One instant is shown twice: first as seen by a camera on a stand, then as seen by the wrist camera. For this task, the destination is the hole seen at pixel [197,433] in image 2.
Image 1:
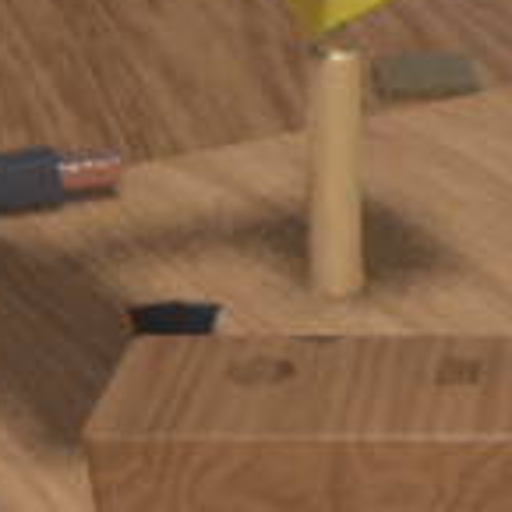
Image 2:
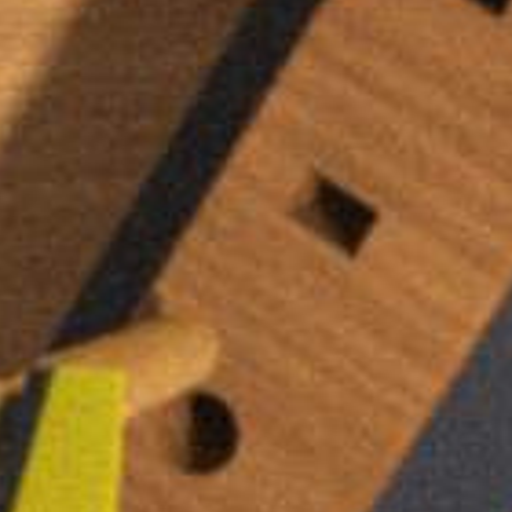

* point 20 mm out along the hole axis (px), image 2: (136, 481)
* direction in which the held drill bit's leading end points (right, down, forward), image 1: [-0.07, 0.90, 0.44]
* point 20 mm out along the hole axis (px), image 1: (247, 248)
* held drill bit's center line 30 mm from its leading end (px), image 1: (333, 96)
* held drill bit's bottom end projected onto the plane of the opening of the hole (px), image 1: (340, 358)
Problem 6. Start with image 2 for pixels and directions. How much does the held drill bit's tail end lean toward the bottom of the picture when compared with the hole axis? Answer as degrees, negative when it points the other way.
-4
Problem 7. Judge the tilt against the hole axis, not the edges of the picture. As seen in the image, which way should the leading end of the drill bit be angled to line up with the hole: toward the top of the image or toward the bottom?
top
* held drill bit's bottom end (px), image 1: (335, 290)
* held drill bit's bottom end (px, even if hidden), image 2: (185, 347)
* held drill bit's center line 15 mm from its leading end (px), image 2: (138, 367)
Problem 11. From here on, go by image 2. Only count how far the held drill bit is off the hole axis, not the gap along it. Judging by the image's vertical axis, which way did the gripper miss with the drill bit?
Up
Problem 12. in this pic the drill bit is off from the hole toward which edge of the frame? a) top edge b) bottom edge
a
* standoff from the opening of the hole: 11.4 mm
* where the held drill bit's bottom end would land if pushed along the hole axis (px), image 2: (217, 328)
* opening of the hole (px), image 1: (260, 371)
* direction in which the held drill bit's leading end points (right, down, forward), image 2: [0.19, 0.04, 0.98]
